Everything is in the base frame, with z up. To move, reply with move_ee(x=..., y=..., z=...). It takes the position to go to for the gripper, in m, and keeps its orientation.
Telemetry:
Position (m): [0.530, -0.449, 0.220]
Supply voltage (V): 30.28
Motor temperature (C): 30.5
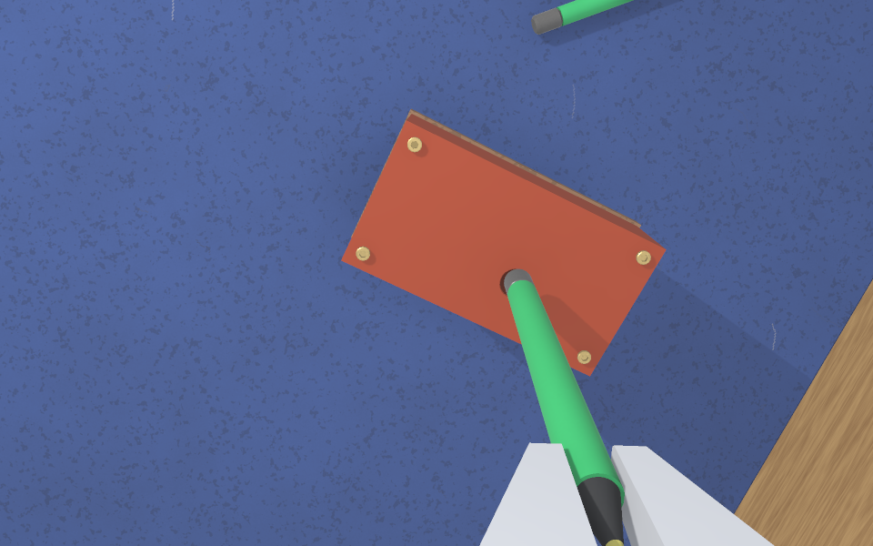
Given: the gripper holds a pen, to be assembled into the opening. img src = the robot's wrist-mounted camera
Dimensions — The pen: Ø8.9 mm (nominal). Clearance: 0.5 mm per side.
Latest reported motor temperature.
30.5 C

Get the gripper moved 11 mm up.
move_ee(x=0.530, y=-0.449, z=0.231)
